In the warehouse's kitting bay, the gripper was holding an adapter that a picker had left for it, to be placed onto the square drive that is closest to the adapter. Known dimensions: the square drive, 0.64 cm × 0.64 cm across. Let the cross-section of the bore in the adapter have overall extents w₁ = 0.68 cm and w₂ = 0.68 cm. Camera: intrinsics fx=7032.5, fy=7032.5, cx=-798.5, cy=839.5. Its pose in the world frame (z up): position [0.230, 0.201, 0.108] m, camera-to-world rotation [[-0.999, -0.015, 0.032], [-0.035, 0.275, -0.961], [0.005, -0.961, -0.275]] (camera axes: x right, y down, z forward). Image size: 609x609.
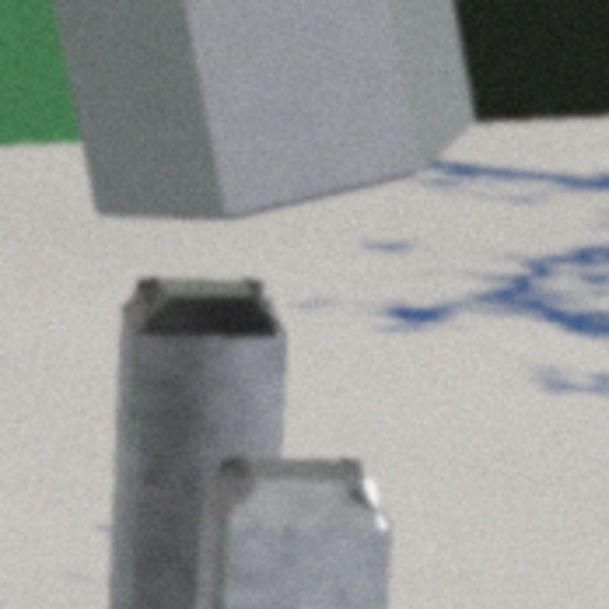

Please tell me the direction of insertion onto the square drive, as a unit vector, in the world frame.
[0.00, 0.00, -1.00]

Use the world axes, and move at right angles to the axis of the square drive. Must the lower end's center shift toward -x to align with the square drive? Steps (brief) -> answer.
Move to the right ≈ -3.1 mm, along [-0.99, 0.11, 0.00]
Move away from the viewer ≈ 6.0 mm, along [-0.11, -0.99, 0.00]
x: -3.1 × -0.99 + 6.0 × -0.11 = 2.4 mm
Answer: No

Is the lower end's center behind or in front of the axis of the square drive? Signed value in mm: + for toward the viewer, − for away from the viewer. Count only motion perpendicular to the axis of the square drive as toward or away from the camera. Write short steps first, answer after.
Lower end at [286, 173], square drive at [205, 287]
Gap along the axis ≈ 6.0 mm
Pushed straight on, it lands at [279, 319]
Its miss has a component of 29.2 px toward the viewer
Scale that way ≈ 4.86 px/mm
Offset = 29.2 / 4.86 = 6.0 mm
Answer: +6.0

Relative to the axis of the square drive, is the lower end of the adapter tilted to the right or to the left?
Right

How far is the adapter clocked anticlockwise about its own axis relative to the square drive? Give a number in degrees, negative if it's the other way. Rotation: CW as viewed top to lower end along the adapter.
-24

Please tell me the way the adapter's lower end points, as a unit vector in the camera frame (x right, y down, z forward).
[0.22, 0.94, 0.25]

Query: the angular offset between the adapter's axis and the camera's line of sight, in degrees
79°

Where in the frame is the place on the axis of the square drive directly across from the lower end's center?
[211, 144]

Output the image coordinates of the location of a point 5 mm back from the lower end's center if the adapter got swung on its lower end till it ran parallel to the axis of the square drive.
[292, 50]
